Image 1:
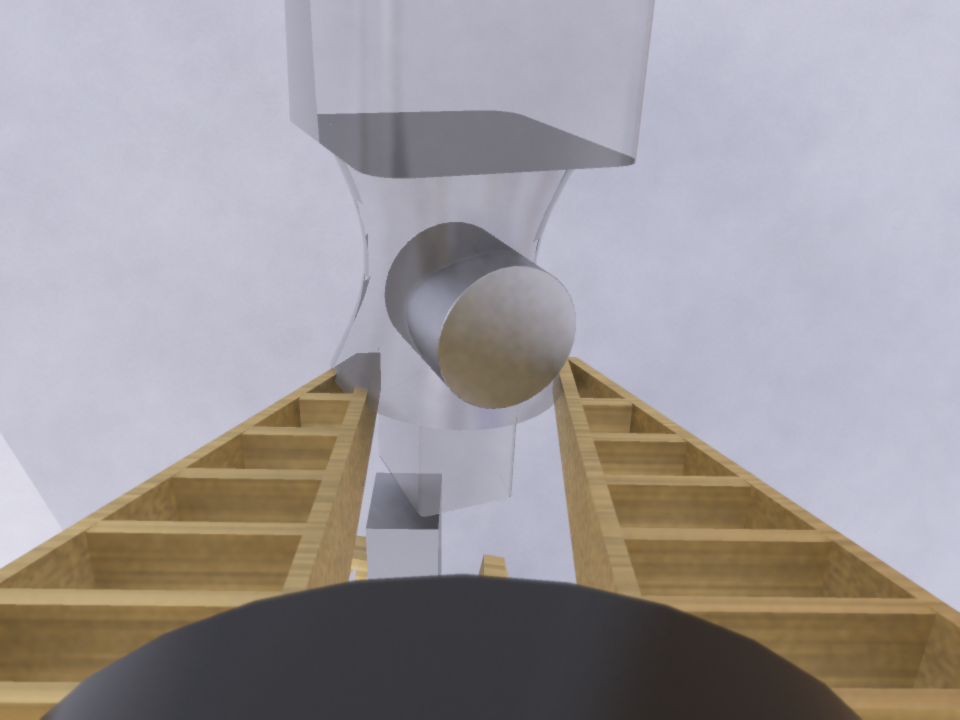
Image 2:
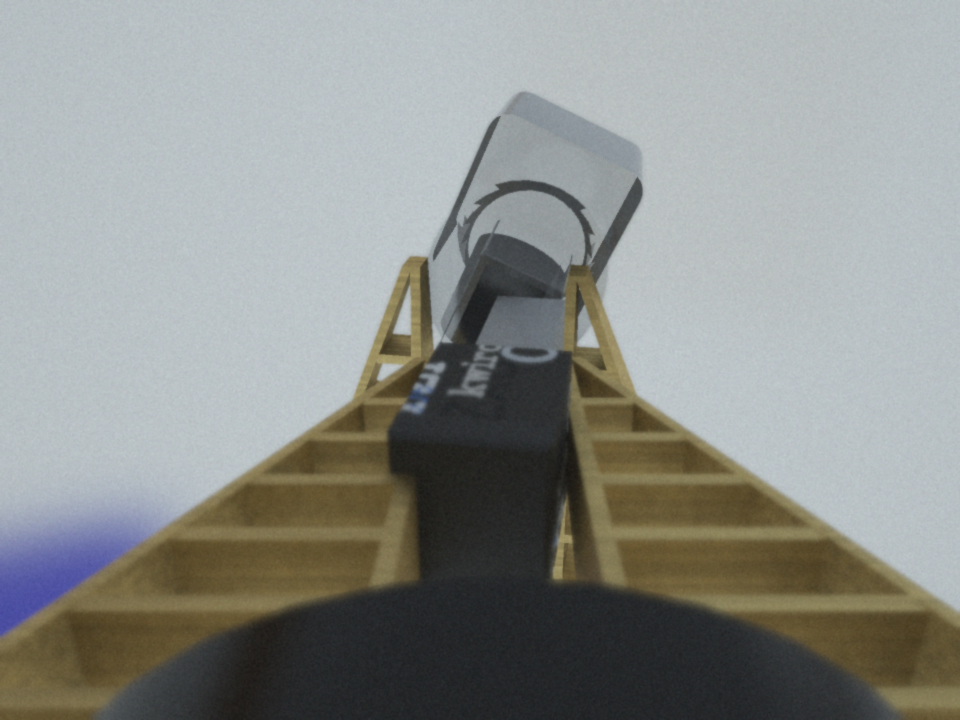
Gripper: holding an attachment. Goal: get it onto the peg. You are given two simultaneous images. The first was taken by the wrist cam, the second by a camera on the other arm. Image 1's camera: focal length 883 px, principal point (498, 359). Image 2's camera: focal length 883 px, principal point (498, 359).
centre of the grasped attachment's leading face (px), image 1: (442, 474)
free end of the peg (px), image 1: (405, 499)
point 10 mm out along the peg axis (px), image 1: (405, 448)
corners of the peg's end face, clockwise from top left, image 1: (376, 472), (441, 473), (438, 529), (365, 528)
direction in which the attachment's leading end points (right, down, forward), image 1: [-0.05, 0.91, 0.42]
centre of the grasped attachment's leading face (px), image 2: (499, 321)
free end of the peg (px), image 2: (530, 341)
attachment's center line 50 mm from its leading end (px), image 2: (531, 233)
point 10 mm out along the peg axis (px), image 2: (538, 319)
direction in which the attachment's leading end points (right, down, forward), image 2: [-0.15, 0.44, -0.89]
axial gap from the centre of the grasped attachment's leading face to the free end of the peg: 3.9 mm
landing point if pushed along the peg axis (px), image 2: (495, 330)
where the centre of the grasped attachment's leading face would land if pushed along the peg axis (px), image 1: (442, 494)
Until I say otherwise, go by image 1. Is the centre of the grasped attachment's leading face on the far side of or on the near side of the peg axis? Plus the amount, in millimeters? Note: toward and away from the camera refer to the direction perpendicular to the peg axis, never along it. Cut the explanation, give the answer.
far side, 1.4 mm
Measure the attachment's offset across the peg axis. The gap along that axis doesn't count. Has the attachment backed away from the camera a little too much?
Yes
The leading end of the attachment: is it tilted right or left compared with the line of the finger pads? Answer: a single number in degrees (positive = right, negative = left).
-1
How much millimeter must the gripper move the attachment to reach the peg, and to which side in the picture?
6.2 mm to the left
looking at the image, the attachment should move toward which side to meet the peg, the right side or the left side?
the left side
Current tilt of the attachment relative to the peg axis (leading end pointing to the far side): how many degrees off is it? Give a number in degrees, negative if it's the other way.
-1
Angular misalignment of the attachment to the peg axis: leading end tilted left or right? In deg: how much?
left, 1 degree
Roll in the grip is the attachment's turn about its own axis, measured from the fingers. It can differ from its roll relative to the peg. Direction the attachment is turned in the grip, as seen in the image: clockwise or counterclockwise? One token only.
counterclockwise
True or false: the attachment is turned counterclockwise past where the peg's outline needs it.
True
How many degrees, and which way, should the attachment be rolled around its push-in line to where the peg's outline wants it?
24° clockwise.
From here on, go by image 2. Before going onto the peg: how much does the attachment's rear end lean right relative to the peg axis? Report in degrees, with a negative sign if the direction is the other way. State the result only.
-1
